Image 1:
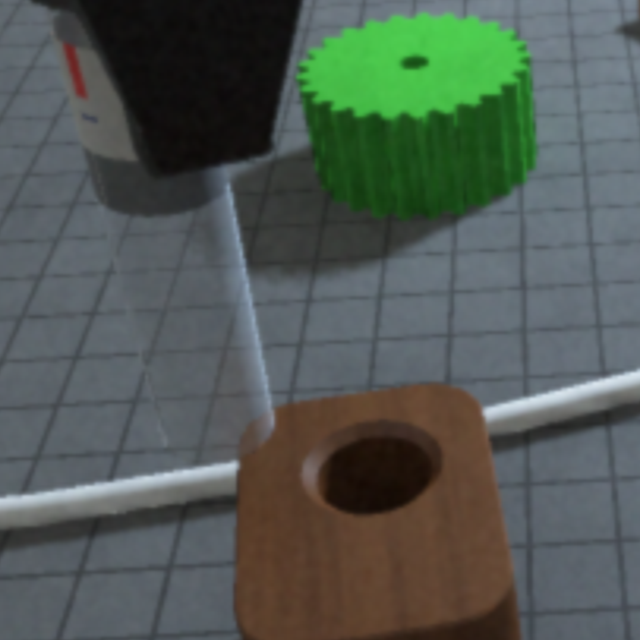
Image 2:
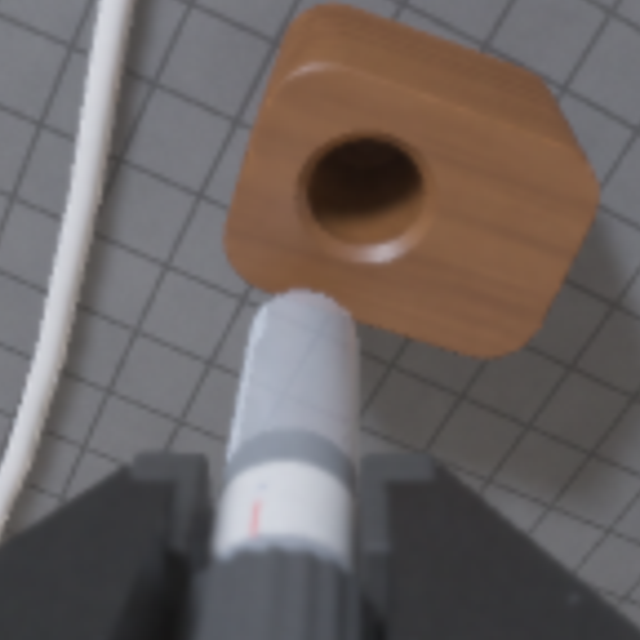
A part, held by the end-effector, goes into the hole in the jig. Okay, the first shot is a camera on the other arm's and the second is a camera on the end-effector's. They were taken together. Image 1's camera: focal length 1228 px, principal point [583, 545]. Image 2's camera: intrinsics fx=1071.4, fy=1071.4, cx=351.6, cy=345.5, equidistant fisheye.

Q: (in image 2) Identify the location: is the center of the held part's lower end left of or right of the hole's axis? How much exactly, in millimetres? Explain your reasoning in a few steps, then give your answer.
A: Tip at [303, 336], hole at [366, 198]
Gap along the axis ≈ 7.1 mm
Pushed straight in, it lands at [306, 309]
Its miss has a component of 54.9 px left
Scale that way ≈ 7.72 px/mm
Offset = 54.9 / 7.72 = 7.1 mm
So: Left, 7.1 mm

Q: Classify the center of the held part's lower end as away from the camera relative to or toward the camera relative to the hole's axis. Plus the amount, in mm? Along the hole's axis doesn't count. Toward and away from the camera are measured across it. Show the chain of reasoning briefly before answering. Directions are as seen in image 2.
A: Image 2: tip at [303, 336], hole at [366, 198]
Image 1: tip at [219, 433], hole at [372, 465]
Let g be the gap along the axis, d the offset away from image 2's camera, and s the offset to the right in image 2
s ≈ -7.1 mm
In image 2 it looks 17.4 mm out along the axis: 0.39 g + 0.92 d + 0.06 s = 17.4
In image 1 it looks 7.7 mm out along the axis: 0.75 g - 0.14 d - 0.64 s = 7.7
Solving: g = 7.3 mm, d = 16.3 mm
So: Away, 16.3 mm

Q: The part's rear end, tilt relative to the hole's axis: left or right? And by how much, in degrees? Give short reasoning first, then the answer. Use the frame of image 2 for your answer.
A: Tip at [303, 336]
50 mm back along its center line: [281, 590]
If it were straight, that would be at [279, 619]
The difference has a component of 1.8 px right
At about 11.31 px/mm, that's 1.8 / 11.31 = 0.2 mm
Its rear end leans asin(0.2 / 50) = 0° that way
So: 0°

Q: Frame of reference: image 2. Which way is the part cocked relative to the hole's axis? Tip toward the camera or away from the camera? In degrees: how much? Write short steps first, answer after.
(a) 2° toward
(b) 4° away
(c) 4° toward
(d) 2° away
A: Tip at [303, 336]
50 mm back along its center line: [281, 590]
If it were straight, that would be at [279, 619]
The difference has a component of 28.7 px toward the camera
At about 7.94 px/mm, that's 28.7 / 7.94 = 3.6 mm
Its rear end leans asin(3.6 / 50) = 4° that way, so its tip points away from the camera
So: b
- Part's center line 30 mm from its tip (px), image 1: [169, 215]
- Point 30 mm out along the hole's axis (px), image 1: [328, 266]
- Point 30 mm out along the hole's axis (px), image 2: [367, 314]
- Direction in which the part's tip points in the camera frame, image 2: [0.00, -0.45, 0.89]
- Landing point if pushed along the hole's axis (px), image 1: [233, 475]

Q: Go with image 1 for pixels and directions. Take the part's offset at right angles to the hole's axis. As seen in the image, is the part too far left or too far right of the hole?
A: Too far left

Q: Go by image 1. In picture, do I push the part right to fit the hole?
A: Yes

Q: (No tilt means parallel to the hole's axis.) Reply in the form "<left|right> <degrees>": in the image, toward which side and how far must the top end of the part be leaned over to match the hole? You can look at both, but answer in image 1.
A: left 4

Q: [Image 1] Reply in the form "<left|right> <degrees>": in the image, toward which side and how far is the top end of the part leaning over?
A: right 4
